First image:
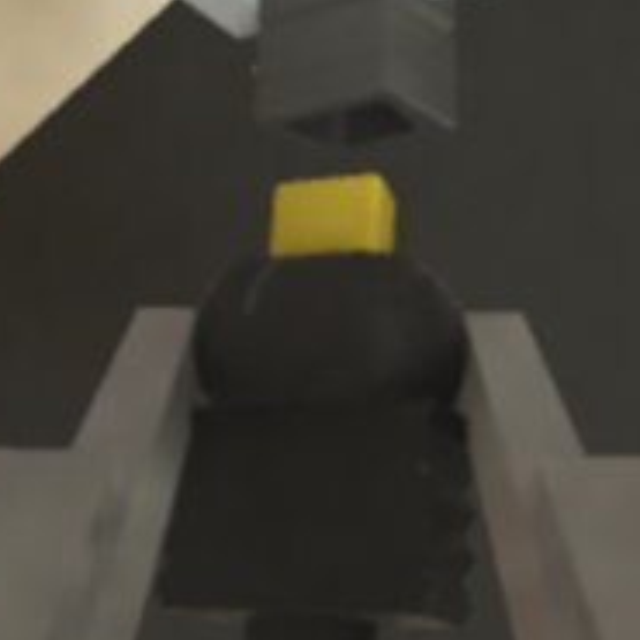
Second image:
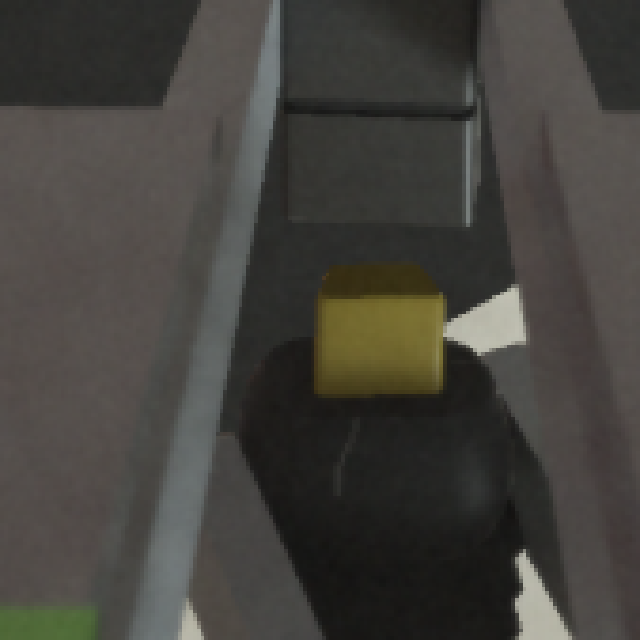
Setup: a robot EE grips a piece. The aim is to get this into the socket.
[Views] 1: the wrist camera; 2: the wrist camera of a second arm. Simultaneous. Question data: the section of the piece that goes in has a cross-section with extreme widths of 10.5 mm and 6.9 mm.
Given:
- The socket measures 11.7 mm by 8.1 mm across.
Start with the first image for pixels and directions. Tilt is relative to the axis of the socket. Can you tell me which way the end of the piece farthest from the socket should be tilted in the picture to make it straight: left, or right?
Right
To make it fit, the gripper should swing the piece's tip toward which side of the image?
Left
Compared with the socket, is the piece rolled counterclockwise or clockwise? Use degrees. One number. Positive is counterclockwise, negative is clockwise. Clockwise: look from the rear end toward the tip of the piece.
-10
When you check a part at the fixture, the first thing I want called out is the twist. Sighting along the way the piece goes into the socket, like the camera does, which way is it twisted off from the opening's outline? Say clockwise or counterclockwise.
clockwise
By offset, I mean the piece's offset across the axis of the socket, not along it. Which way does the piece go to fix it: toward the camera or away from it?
Away from the camera, 1.1 mm.
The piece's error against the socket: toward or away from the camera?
Toward
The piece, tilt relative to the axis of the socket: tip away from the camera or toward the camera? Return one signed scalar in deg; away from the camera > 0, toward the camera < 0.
+2
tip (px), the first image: (341, 191)
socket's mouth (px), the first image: (354, 126)
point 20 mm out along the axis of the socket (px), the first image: (349, 337)
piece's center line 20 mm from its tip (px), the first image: (325, 409)
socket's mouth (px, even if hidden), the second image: (383, 195)
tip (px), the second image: (378, 280)
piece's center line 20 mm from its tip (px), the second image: (371, 507)
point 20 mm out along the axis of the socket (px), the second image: (382, 417)
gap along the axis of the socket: 6.8 mm
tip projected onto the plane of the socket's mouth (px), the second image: (378, 203)
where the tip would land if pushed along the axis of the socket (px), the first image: (342, 121)
